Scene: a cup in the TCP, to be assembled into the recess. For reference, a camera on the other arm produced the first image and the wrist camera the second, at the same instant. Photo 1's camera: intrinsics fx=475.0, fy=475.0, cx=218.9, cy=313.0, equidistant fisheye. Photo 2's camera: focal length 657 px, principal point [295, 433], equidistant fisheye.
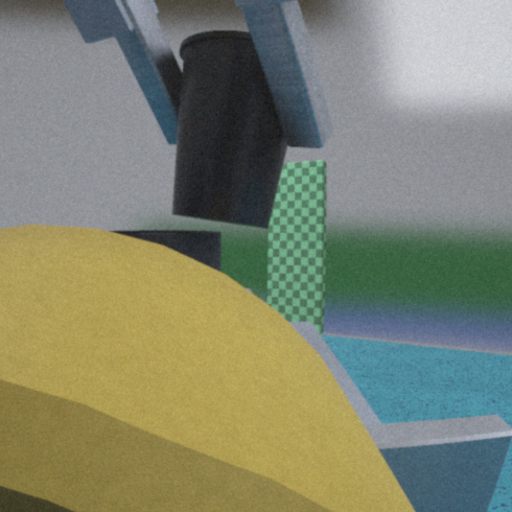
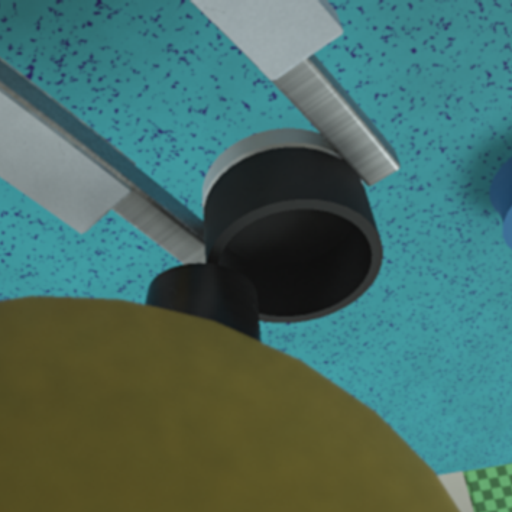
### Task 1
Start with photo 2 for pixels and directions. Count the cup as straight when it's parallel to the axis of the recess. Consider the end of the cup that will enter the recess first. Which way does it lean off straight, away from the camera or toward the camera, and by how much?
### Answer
Toward the camera, 5°

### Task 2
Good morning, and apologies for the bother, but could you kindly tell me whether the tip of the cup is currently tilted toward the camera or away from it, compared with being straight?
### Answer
Toward

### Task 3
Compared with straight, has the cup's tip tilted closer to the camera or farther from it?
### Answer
Closer to the camera.

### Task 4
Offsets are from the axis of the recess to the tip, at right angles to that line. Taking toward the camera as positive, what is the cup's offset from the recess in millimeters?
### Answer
-3.6 mm

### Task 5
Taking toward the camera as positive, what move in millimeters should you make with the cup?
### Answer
3.6 mm

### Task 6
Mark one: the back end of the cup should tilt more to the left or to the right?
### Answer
right

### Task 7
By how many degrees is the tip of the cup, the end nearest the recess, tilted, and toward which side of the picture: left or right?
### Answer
6° to the right

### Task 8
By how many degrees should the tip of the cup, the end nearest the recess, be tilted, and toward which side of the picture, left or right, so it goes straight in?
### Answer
6° to the left

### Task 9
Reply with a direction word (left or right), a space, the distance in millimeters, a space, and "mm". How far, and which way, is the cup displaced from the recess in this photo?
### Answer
left 25.3 mm

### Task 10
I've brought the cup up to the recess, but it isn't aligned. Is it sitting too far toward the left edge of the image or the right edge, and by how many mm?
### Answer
The left edge, 25.3 mm
